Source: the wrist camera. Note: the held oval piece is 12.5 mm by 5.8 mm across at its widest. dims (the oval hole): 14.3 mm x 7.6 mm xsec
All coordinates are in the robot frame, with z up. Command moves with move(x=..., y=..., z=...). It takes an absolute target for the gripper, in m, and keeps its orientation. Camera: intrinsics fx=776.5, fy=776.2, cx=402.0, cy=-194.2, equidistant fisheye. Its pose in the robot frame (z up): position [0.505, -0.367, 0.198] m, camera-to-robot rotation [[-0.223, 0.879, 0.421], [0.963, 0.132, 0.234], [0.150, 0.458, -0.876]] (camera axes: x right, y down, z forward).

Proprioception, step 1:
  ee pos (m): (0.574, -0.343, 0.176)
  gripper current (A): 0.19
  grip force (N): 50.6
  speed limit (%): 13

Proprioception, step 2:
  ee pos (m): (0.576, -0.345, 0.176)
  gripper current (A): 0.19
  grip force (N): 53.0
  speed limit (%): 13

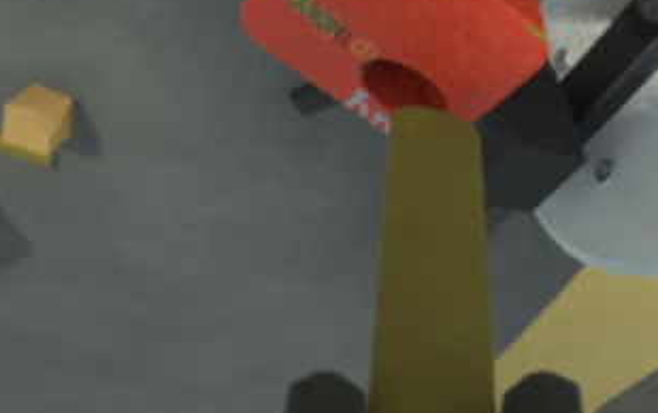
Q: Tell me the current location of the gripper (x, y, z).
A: (0.576, -0.345, 0.176)

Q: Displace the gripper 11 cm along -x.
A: move(x=0.466, y=-0.345, z=0.176)
